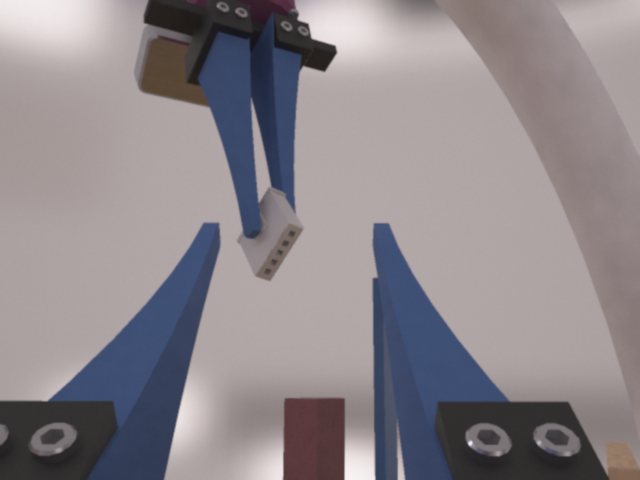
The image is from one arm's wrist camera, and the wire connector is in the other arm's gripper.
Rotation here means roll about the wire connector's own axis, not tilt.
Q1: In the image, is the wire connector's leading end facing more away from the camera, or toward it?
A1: Toward

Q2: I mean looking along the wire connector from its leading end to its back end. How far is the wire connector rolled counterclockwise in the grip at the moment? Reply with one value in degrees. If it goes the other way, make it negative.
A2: -13
